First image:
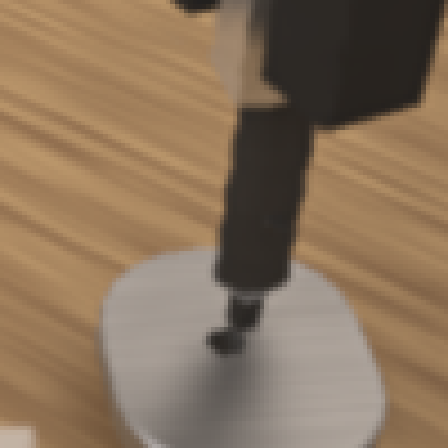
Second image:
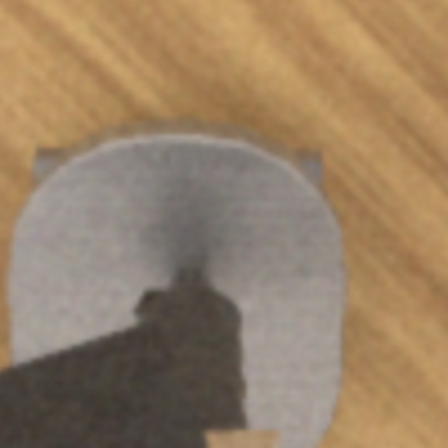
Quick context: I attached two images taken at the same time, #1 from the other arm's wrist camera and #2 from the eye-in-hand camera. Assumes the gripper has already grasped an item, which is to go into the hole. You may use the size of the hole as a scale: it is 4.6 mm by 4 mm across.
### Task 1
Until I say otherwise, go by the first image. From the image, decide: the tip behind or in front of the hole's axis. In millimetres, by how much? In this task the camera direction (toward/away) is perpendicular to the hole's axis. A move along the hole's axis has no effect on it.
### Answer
Behind, 3 mm

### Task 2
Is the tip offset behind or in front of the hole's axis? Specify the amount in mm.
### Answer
Behind, 3 mm

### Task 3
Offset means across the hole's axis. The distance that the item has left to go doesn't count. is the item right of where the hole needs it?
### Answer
yes

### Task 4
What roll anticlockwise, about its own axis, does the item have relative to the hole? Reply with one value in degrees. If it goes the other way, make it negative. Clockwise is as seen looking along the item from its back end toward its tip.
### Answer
4
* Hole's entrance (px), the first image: (226, 341)
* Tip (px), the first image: (243, 319)
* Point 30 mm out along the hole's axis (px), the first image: (266, 89)
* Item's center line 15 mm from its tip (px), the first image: (263, 202)
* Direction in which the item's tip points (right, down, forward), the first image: [-0.01, 0.81, 0.59]
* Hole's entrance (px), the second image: (161, 310)
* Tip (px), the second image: (189, 286)
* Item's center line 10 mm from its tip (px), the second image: (189, 347)
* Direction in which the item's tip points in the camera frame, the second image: [0.01, -0.31, 0.95]
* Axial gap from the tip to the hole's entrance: 1 mm
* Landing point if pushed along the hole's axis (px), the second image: (189, 283)
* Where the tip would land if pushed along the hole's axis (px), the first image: (242, 324)
